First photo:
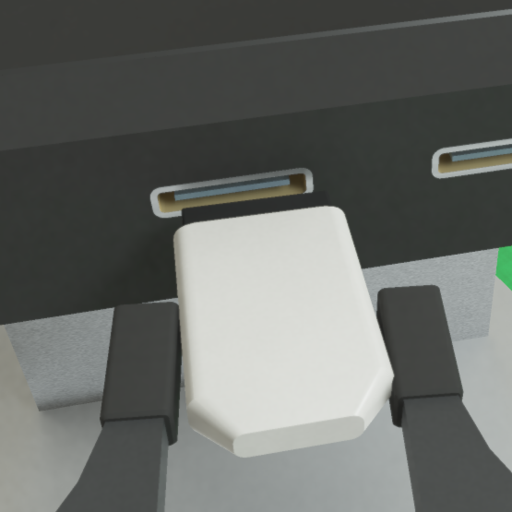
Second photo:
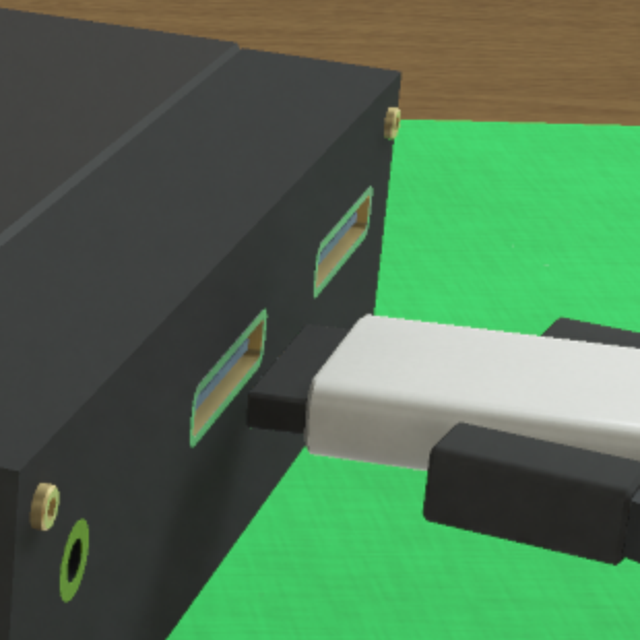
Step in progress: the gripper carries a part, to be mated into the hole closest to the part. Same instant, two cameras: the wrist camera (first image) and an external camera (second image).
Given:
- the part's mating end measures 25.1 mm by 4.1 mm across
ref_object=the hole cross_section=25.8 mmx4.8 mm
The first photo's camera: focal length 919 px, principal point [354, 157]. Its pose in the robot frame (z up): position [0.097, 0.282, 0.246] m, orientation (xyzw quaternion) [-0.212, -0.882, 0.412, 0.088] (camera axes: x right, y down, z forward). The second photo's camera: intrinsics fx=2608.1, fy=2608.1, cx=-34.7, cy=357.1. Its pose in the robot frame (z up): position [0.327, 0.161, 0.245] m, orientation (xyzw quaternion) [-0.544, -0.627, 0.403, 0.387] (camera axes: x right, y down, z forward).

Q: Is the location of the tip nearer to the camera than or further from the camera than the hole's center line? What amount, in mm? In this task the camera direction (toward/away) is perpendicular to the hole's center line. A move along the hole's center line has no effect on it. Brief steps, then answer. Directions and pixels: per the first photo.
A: The first photo: tip at [255, 207], hole at [233, 192]
The second photo: tip at [276, 373], hole at [229, 375]
Let g be the gap along the axis, d the offset away from the first photo's camera, and s the offset to the right in the first photo
s ≈ 3.5 mm
In the first photo it looks 3.0 mm out along the axis: 0.67 g + 0.75 d - 0.01 s = 3.0
In the second photo it looks 5.0 mm out along the axis: 0.97 g + 0.09 d + 0.21 s = 5.0
Solving: g = 4.4 mm, d = 0.1 mm
=> further, 0.1 mm

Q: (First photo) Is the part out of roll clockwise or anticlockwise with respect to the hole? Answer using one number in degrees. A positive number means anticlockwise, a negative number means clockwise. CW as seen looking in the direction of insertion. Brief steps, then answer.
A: Across its tip, its midline runs from [181, 216] to [327, 198]
Matched to the hole, that would run from [182, 218] to [327, 196]
So it's rolled about 2° clockwise
=> -2

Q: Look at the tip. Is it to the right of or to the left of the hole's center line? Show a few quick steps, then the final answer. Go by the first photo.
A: Tip at [255, 207], hole at [233, 192]
Gap along the axis ≈ 4.3 mm
Pushed straight in, it lands at [253, 190]
Its miss has a component of 20.1 px to the right
Scale that way ≈ 5.76 px/mm
Offset = 20.1 / 5.76 = 3.5 mm
=> right

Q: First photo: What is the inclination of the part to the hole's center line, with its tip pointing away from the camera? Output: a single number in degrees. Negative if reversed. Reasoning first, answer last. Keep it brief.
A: If it were straight, the part would be seen about 43° from end-on
It's seen about 40° from end-on
Its tail end leans 43 - 40 = 3° nearer to the camera, so its tip points further from the camera
=> 3
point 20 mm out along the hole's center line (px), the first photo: [244, 276]
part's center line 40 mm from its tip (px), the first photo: [290, 391]
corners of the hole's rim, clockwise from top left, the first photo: [156, 193], [305, 172], [306, 192], [160, 213]
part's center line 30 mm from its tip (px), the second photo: [554, 411]
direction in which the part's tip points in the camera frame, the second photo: [-0.93, -0.13, 0.33]
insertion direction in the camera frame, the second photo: [-0.93, -0.18, 0.33]
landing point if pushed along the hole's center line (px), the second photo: [238, 366]
